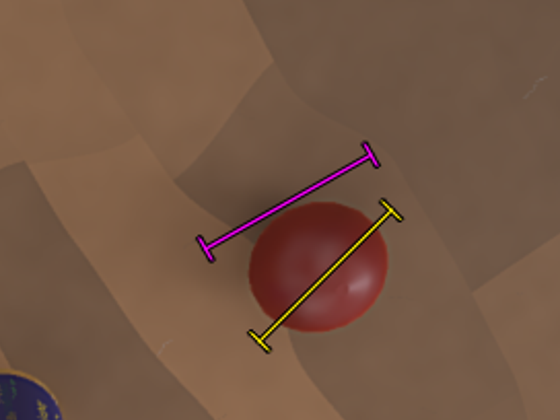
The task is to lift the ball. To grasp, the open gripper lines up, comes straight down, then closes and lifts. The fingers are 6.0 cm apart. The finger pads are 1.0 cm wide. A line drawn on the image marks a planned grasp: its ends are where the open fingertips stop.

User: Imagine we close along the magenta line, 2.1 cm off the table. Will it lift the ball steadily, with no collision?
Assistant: No.
